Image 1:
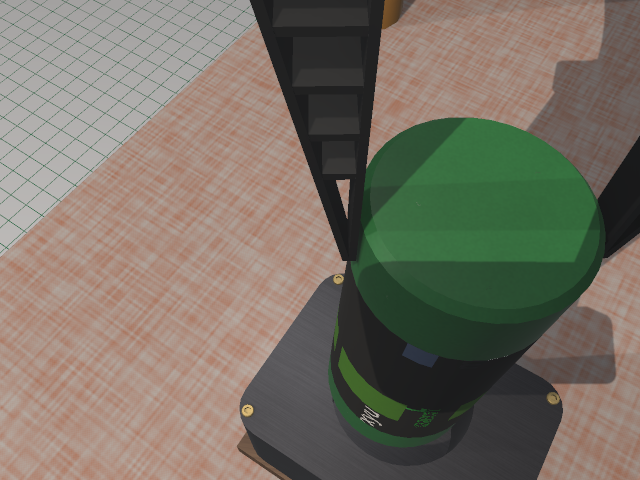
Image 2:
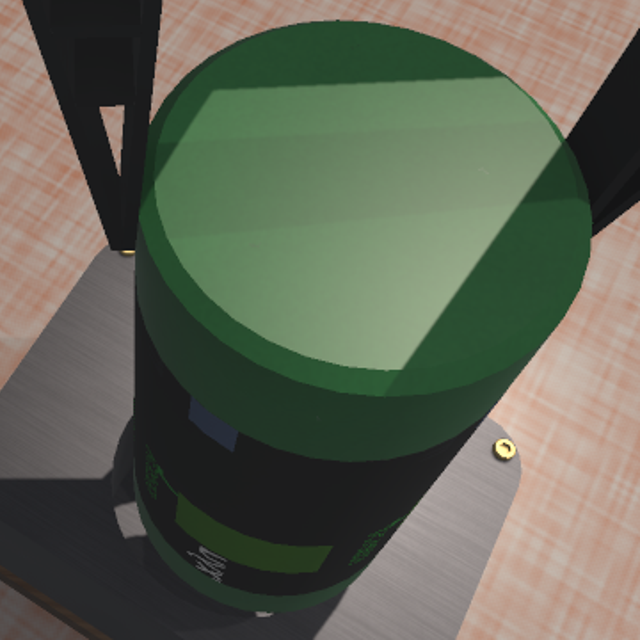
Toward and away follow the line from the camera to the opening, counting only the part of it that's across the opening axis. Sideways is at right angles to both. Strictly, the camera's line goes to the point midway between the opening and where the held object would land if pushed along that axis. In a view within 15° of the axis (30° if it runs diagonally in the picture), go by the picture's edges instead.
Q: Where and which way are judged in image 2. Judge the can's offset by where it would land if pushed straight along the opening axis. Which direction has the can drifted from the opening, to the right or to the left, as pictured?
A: It has drifted to the right.
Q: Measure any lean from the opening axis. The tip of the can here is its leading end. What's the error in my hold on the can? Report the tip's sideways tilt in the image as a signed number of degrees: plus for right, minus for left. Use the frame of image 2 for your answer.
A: 3°
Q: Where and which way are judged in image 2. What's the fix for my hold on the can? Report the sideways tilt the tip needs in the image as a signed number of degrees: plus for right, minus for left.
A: -3°
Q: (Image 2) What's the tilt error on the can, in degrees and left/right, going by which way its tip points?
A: 3° right
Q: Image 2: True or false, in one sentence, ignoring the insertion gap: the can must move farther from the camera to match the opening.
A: True, it must move farther from the camera.
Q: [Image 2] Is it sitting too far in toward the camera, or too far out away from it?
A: Too far in toward the camera
